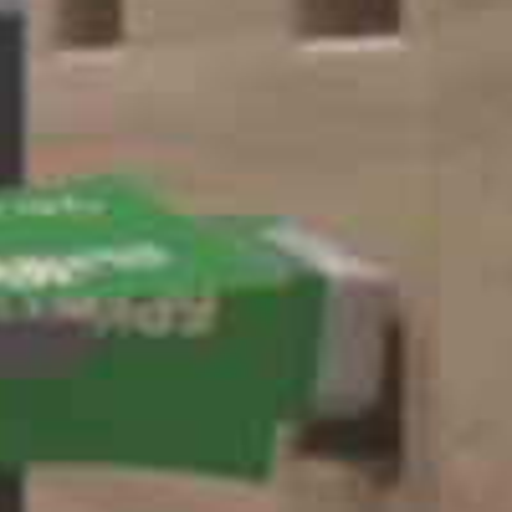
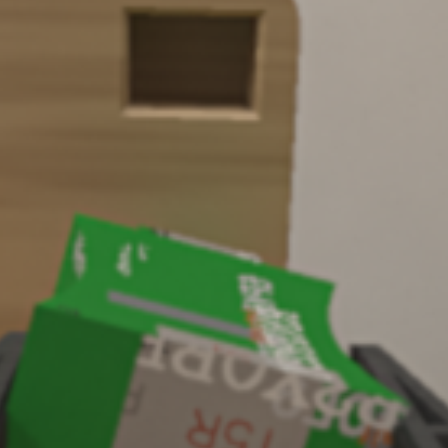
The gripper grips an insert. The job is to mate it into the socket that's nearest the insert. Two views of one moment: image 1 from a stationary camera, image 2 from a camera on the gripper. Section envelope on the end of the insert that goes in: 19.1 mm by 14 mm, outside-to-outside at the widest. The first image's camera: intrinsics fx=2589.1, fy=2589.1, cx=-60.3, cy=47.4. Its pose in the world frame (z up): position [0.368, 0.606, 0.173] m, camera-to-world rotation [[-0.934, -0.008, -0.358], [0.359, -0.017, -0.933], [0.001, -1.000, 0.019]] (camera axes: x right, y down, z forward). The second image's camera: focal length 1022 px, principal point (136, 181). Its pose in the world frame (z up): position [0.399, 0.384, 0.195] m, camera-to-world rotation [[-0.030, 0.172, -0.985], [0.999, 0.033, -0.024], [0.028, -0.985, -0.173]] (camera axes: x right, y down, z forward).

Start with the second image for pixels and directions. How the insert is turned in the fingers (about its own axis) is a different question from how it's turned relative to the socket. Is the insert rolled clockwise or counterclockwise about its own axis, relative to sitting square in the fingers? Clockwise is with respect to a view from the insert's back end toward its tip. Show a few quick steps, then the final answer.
Across its tip, its midline runs from (138, 264) to (233, 289)
Square in the fingers, that would run from (137, 275) to (235, 278)
So it's rolled about 14° clockwise
Final answer: Clockwise
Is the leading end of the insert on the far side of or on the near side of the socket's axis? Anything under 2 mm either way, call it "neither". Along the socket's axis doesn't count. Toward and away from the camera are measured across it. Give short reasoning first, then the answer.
The second image: tip at (186, 277), socket at (182, 324)
The first image: tip at (344, 313), socket at (344, 394)
Let g be the gap along the axis, d the offset away from the second image's camera, and s the offset to the right in the second image
s ≈ 1.0 mm
In the second image it looks -7.3 mm out along the axis: 0.31 g + 0.95 d - 0.01 s = -7.3
In the first image it looks -0.5 mm out along the axis: 0.87 g + 0.02 d - 0.49 s = -0.5
Solving: g = 0.2 mm, d = -7.7 mm
Final answer: Near side
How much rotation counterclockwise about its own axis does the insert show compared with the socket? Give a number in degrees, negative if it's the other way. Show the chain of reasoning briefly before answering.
Across its tip, its midline runs from (138, 264) to (233, 289)
Matched to the socket, that would run from (137, 275) to (235, 278)
So it's rolled about 14° clockwise
Final answer: -14
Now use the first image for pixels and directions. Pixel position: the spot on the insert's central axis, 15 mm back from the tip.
(203, 317)
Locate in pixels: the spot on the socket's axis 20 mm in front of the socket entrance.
(155, 402)
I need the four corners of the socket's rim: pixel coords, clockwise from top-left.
(294, 310), (397, 326), (398, 484), (294, 457)
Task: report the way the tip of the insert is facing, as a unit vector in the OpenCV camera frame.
[0.93, 0.01, 0.36]
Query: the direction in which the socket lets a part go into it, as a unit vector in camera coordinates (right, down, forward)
[0.93, 0.01, 0.36]
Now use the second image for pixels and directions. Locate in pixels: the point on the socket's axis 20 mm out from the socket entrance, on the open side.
(184, 368)
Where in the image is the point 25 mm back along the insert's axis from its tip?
(189, 326)
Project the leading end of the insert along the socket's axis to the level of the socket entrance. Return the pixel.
(186, 276)
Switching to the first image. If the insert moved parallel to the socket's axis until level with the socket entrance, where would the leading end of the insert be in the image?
(345, 313)
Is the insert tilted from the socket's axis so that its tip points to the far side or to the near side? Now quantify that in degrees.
0°
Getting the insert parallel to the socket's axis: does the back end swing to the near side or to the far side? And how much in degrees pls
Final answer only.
0°
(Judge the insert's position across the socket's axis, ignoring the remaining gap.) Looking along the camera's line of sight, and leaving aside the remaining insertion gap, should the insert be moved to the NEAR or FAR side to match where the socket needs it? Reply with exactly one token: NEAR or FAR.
FAR
